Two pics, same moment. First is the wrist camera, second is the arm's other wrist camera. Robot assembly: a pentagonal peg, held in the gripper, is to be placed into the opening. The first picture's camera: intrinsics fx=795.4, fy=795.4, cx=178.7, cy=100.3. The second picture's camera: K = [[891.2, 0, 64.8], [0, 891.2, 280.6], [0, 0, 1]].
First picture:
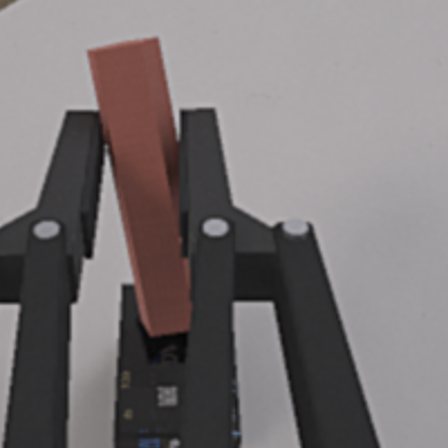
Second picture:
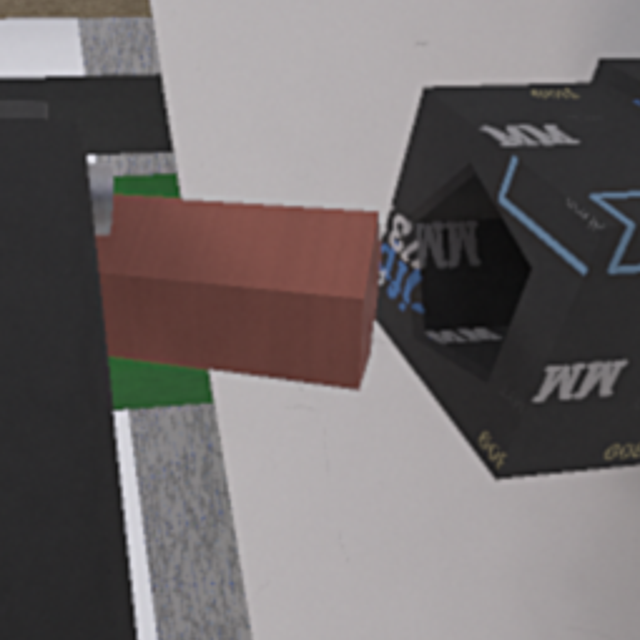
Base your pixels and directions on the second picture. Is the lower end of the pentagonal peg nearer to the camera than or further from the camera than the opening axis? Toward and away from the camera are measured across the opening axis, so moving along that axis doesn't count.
Nearer

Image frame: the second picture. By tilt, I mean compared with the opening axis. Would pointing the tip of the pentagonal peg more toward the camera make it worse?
Yes

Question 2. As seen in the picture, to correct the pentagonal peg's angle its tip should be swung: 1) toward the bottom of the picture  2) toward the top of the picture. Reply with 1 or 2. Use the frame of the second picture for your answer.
2

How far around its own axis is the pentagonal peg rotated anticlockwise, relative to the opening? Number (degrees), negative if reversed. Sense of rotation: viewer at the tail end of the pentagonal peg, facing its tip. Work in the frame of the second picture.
0

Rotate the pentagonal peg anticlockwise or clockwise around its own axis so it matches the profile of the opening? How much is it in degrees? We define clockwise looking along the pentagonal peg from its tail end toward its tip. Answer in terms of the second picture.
0°

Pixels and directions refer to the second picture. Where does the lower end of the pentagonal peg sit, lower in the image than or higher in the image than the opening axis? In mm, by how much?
2.3 mm lower

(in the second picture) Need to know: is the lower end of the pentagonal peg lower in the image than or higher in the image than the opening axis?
Lower
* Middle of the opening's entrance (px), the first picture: [175, 331]
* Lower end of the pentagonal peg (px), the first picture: [175, 318]
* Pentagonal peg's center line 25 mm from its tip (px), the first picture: [156, 221]
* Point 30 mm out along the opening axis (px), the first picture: [174, 258]
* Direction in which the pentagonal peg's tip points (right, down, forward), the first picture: [0.18, 0.97, 0.15]
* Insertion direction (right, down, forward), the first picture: [0.01, 0.76, 0.65]
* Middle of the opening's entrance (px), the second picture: [457, 274]
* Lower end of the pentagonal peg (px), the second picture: [371, 301]
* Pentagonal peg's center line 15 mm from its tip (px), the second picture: [223, 286]
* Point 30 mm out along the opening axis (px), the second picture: [182, 291]
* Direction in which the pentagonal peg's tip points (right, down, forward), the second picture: [0.91, 0.10, -0.39]
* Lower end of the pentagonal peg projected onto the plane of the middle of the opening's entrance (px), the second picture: [477, 294]
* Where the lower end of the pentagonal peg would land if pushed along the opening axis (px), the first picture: [176, 345]

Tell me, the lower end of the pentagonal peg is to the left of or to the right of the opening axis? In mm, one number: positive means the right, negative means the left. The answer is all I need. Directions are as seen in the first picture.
0.0

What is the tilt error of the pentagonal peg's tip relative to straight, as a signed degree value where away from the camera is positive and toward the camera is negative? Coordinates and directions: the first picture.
-32°

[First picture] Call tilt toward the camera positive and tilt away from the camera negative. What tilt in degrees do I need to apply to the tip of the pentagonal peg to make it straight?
-32°
